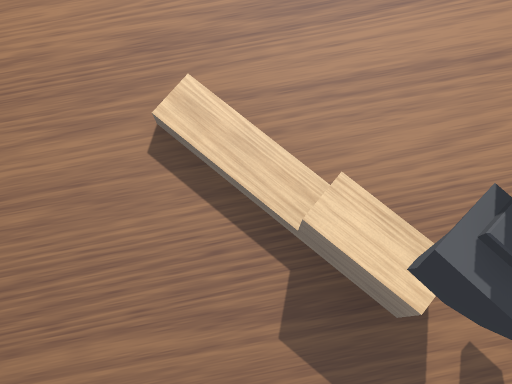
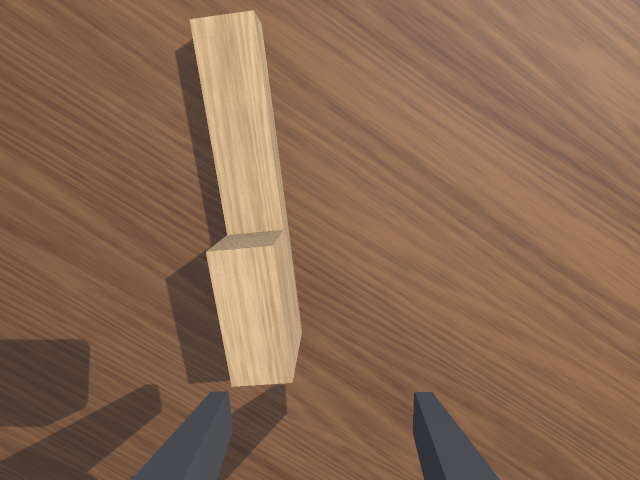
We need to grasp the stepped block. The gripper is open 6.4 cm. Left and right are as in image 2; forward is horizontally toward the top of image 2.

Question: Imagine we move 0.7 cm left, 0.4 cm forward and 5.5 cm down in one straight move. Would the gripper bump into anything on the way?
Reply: Yes.
